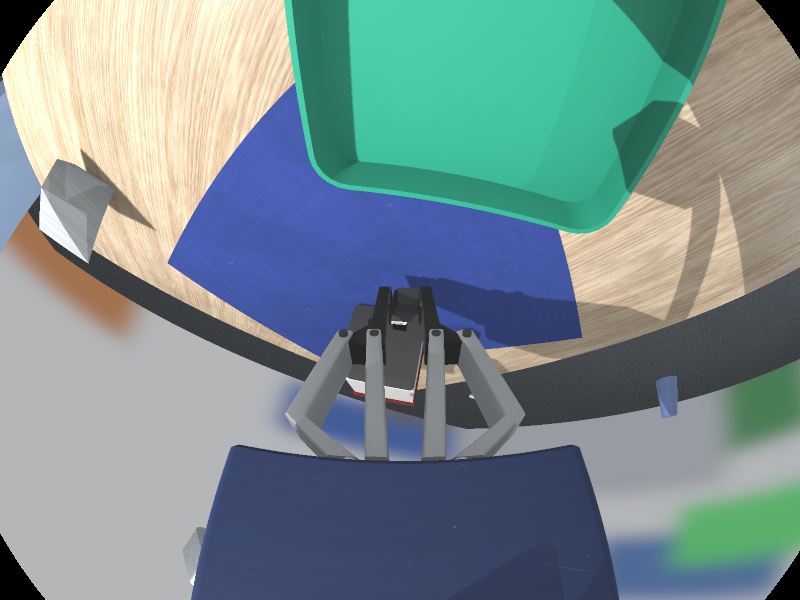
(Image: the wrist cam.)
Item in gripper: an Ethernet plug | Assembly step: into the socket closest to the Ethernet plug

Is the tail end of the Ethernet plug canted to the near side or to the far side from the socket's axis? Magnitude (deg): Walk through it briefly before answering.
Leading end at (397, 320)
30 mm back along its center line: (405, 303)
If it were straight, that would be at (396, 298)
The difference has a component of 4.4 px to the near side
At about 1.38 px/mm, that's 4.4 / 1.38 = 3.2 mm
Its tail end leans asin(3.2 / 30) = 6° that way, so its leading end points to the far side
Answer: 6° to the near side

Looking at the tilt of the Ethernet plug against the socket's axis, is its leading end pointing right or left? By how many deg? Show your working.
Leading end at (397, 320)
30 mm back along its center line: (405, 303)
If it were straight, that would be at (396, 298)
The difference has a component of 8.6 px right
At about 1.6 px/mm, that's 8.6 / 1.6 = 5.4 mm
Its tail end leans asin(5.4 / 30) = 10° that way, so its leading end points left
Answer: 10° left

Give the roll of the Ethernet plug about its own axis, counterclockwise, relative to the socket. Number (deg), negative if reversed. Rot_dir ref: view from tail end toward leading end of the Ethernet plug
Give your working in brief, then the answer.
Across its leading end, its midline runs from (389, 319) to (405, 320)
Matched to the socket, that would run from (389, 318) to (405, 322)
So it's rolled about 10° counterclockwise
Answer: 10

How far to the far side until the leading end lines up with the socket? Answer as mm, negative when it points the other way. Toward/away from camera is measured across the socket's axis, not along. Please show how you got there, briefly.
Leading end at (397, 320), socket at (399, 326)
Gap along the axis ≈ 20.0 mm
Pushed straight in, it lands at (398, 331)
Its miss has a component of 5.3 px to the near side
Scale that way ≈ 1.16 px/mm
Offset = 5.3 / 1.16 = 4.6 mm
Answer: 4.6

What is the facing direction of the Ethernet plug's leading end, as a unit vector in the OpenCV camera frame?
[-0.18, 0.40, 0.90]

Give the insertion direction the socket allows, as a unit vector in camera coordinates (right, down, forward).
[0.01, 0.50, 0.87]
